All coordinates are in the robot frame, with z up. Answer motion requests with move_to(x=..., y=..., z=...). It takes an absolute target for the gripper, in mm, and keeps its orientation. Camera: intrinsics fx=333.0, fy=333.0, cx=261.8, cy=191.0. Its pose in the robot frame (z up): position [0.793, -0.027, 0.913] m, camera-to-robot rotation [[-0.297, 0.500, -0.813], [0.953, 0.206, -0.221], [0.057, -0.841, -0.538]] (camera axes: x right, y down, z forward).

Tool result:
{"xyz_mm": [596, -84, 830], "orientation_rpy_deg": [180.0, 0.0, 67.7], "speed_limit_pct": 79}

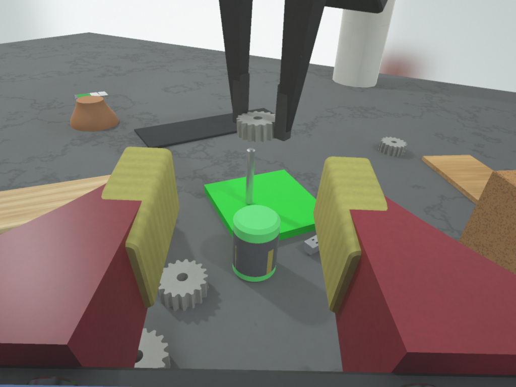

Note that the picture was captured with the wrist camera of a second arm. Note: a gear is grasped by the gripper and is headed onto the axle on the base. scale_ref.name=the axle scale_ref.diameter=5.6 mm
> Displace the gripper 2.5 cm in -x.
move_to(x=571, y=-84, z=830)
